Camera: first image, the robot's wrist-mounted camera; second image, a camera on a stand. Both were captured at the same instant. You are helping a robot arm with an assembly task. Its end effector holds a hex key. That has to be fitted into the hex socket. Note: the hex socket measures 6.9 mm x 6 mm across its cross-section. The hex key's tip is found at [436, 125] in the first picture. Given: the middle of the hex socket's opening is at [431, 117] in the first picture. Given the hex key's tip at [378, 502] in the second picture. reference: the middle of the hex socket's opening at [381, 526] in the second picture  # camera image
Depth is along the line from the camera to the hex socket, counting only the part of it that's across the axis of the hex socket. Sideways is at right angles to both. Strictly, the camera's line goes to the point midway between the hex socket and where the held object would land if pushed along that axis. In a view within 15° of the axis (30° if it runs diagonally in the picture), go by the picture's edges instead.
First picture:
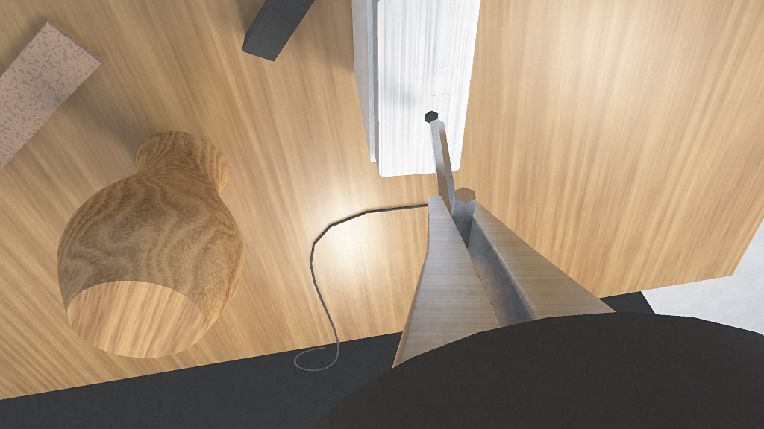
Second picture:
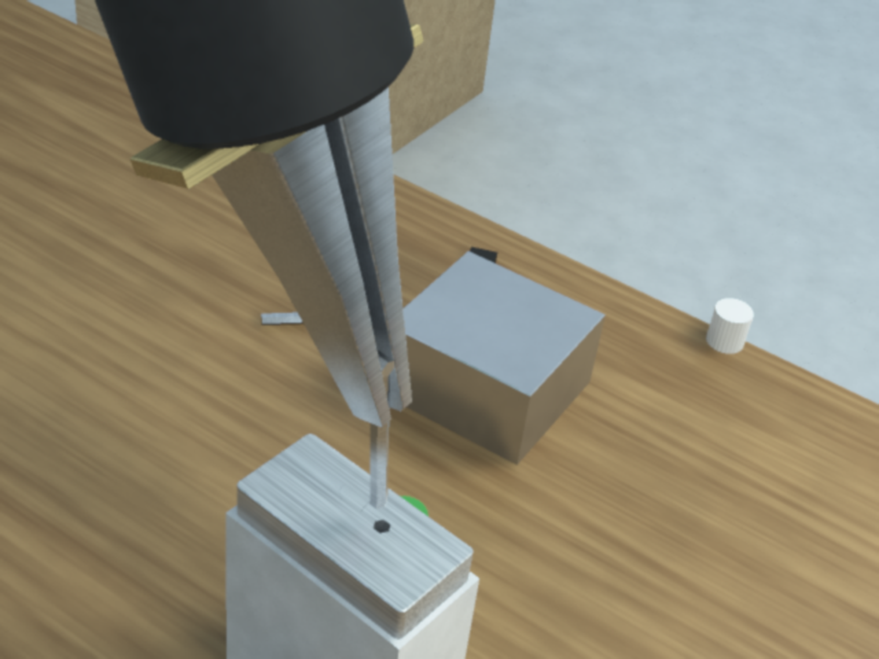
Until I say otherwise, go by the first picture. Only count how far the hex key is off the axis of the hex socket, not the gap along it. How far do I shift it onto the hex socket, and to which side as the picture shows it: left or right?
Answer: 1.0 mm to the left

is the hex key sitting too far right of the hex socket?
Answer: yes

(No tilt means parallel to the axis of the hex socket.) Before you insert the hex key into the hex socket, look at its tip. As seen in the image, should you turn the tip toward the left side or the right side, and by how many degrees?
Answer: The left side, 7 degrees

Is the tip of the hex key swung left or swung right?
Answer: It's swung right.

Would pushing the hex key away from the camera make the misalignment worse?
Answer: No
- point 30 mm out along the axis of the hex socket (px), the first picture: [446, 156]
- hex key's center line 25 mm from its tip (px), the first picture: [441, 161]
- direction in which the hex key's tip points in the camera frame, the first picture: [0.00, -0.69, 0.73]
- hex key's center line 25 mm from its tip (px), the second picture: [379, 459]
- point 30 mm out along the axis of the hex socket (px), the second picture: [387, 469]
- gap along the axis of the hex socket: 10.6 mm
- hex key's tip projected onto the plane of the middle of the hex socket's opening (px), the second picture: [376, 522]
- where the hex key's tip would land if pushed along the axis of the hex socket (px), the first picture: [431, 112]
